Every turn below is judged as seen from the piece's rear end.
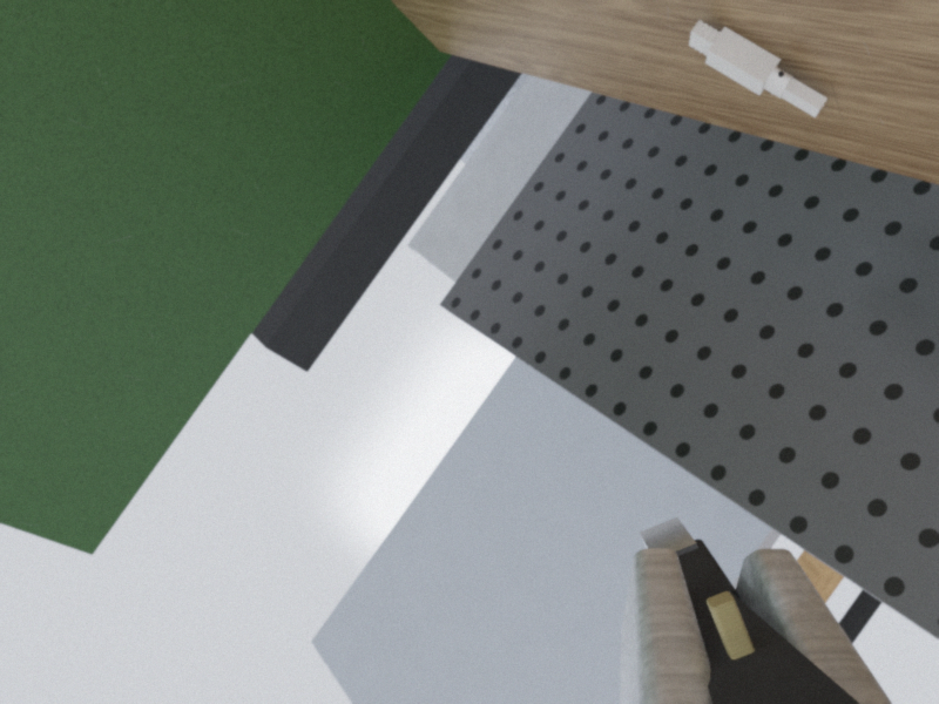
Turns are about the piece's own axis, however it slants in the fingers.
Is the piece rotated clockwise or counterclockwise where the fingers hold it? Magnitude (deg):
counterclockwise, 23°

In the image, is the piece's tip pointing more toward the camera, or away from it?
away

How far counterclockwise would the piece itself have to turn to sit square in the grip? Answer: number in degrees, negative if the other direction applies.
-23
